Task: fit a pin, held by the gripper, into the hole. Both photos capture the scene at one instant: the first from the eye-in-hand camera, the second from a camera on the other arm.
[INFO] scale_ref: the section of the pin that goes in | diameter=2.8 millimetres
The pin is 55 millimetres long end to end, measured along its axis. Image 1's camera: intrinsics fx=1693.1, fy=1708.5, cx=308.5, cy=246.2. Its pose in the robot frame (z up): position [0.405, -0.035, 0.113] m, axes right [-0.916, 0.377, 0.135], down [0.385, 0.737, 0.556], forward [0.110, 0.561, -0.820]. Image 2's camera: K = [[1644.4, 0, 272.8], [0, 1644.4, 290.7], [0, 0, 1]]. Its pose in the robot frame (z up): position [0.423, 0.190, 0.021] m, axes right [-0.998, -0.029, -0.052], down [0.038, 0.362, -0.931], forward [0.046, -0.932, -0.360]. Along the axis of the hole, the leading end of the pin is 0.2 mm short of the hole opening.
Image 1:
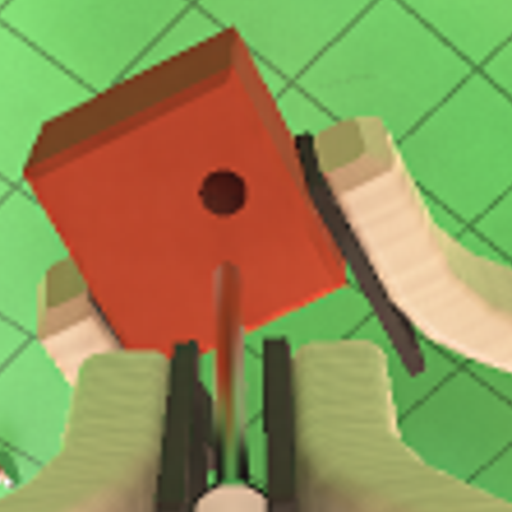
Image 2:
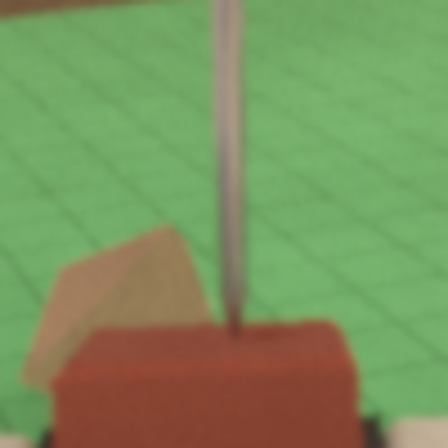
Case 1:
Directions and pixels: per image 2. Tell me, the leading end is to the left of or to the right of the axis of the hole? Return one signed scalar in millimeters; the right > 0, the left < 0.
-3

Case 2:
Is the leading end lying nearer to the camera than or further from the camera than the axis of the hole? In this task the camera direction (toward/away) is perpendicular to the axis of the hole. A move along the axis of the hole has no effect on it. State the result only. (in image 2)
nearer

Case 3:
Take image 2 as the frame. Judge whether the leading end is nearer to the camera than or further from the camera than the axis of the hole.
nearer
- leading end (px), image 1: [227, 261]
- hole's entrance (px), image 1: [223, 193]
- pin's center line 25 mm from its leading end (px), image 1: [229, 358]
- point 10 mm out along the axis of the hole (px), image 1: [221, 225]
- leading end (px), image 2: [234, 343]
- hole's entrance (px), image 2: [270, 333]
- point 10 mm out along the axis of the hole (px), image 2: [265, 220]
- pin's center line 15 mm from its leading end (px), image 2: [230, 165]
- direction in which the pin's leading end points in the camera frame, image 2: [0.02, 0.99, 0.11]
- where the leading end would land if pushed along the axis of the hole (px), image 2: [234, 345]
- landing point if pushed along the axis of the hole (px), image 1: [227, 261]

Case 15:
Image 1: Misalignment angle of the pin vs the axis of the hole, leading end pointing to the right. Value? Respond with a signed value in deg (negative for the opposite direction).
-1
